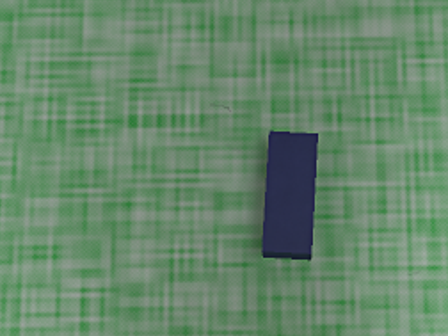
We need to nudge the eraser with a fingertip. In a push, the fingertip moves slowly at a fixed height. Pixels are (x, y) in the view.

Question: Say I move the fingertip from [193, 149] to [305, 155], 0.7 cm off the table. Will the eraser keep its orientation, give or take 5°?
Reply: No
